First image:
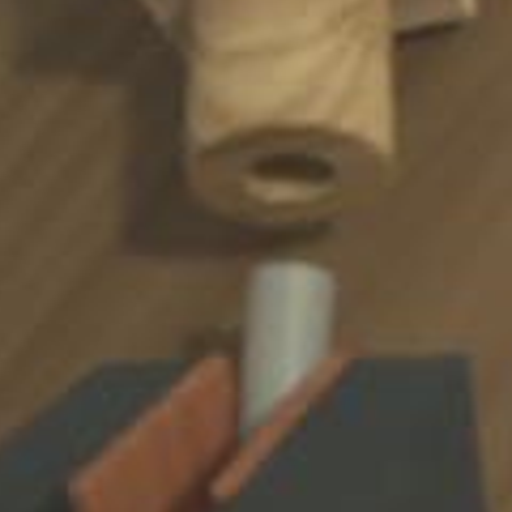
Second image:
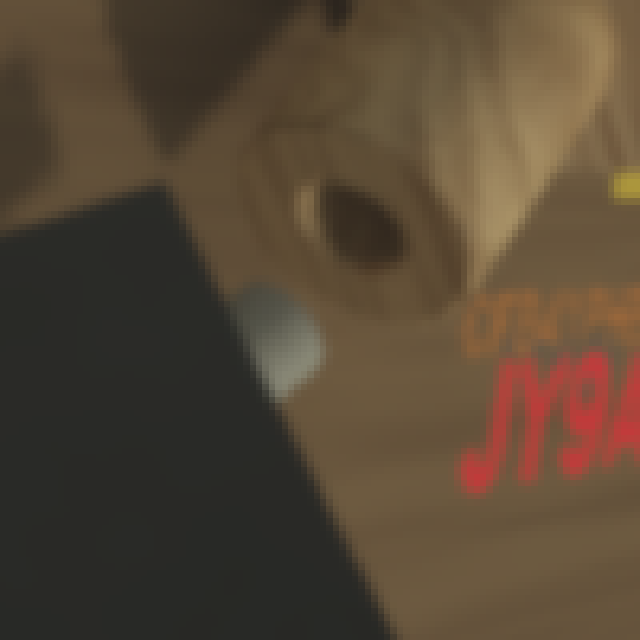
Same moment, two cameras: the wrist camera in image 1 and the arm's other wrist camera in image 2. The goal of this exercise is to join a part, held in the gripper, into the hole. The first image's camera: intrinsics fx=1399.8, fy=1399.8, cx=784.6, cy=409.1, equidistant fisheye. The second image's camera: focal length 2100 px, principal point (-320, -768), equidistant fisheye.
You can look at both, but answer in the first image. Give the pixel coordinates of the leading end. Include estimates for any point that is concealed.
(292, 276)
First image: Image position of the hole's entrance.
(289, 178)
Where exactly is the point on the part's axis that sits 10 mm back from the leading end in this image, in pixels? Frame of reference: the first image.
(284, 376)
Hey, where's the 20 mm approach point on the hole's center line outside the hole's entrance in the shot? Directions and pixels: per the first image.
(292, 360)
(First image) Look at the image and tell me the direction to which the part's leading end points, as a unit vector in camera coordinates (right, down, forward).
[0.00, -0.98, 0.21]
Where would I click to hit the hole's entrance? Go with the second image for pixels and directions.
(351, 228)
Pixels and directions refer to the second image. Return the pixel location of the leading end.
(277, 328)
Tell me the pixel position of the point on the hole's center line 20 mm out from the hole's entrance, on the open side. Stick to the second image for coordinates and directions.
(210, 407)
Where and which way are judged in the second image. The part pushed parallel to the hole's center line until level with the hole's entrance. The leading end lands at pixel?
(353, 230)
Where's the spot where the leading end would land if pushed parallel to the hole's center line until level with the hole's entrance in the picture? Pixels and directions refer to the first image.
(291, 177)
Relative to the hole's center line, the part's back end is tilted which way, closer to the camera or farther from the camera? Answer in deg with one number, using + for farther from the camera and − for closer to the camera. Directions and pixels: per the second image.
-3
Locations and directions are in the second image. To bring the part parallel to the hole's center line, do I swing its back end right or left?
right
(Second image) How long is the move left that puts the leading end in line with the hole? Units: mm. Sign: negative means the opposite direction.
0.2
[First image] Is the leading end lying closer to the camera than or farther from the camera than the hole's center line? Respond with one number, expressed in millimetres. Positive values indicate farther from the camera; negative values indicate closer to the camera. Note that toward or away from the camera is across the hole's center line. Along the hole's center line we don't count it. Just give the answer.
-0.2
